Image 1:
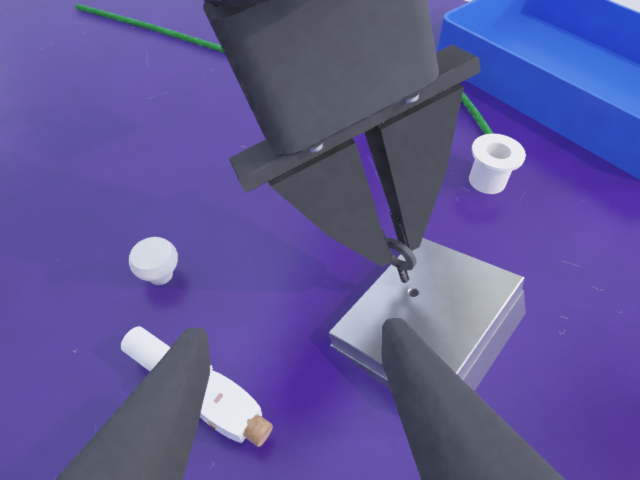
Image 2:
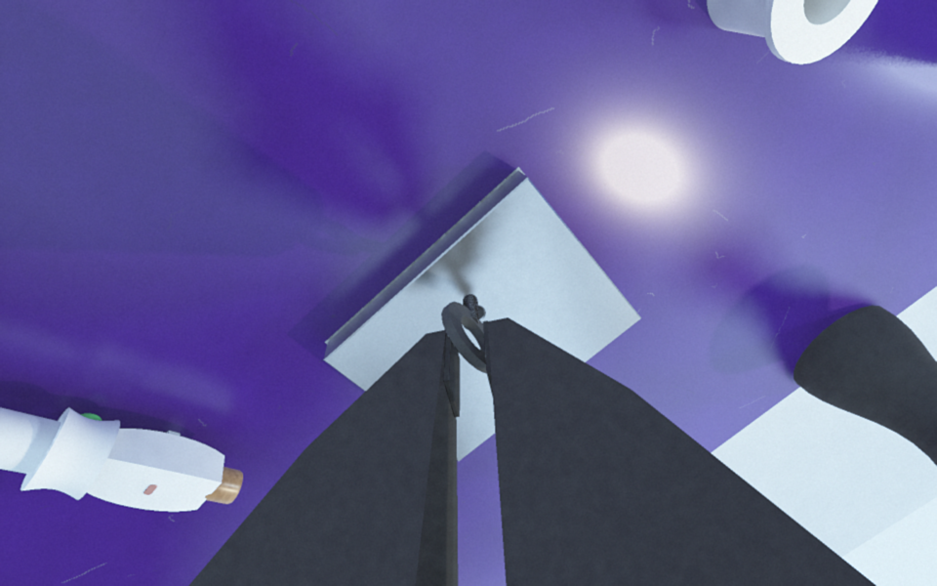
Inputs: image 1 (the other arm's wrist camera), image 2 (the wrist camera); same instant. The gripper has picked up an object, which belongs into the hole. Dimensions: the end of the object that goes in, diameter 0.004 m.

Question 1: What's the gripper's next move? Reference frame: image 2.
Tilt the object's rear end 8° right, pivoting on its tip. Shift the object 6 mm away from the camera. Then guide it straight in.
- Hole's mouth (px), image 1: (413, 292)
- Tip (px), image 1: (405, 279)
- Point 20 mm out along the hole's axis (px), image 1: (411, 261)
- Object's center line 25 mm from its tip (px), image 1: (393, 243)
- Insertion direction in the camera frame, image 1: [0.18, 0.73, 0.66]
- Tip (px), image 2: (470, 300)
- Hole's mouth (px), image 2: (476, 313)
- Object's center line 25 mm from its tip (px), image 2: (471, 356)
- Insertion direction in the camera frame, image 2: [-0.15, -0.42, 0.90]
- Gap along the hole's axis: 3 mm
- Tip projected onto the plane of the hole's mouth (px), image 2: (468, 295)
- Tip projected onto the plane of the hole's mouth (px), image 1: (405, 284)

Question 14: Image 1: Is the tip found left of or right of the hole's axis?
Left

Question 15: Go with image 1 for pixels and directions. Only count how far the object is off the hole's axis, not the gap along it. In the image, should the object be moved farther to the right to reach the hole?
Yes

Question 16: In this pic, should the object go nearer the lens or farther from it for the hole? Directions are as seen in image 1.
Nearer

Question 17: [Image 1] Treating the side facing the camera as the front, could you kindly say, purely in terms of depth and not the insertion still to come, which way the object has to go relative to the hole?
Toward the front
